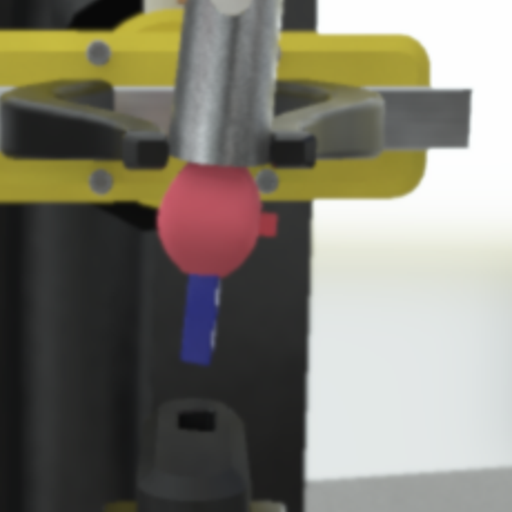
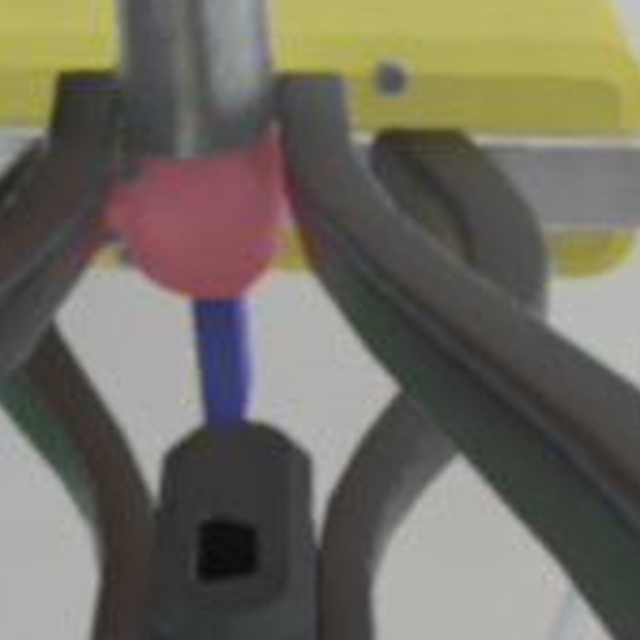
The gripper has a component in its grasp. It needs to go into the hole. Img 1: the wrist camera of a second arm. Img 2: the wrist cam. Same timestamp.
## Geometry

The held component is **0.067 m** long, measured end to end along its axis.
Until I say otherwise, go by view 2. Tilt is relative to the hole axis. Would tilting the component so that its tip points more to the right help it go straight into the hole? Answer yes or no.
no

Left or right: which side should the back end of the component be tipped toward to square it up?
Right

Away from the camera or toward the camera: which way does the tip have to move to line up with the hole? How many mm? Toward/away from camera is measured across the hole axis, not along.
Toward, 6.0 mm

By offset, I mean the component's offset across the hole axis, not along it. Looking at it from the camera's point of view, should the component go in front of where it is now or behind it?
front

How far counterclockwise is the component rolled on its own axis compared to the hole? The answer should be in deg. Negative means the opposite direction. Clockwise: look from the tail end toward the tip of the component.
-3

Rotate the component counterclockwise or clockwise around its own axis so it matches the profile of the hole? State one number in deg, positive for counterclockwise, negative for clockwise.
3
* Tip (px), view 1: (197, 355)
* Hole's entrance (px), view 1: (196, 419)
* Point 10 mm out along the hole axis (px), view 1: (196, 344)
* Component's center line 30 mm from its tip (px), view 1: (222, 106)
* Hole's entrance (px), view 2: (227, 546)
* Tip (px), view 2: (229, 398)
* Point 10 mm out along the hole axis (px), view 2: (228, 432)
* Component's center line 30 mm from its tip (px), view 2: (193, 44)
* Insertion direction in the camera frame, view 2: [0.00, 0.95, 0.32]
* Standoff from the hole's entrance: 10.0 mm
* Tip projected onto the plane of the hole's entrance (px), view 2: (228, 510)
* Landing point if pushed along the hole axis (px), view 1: (196, 433)

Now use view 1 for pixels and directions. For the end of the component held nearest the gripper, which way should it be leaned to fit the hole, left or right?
left
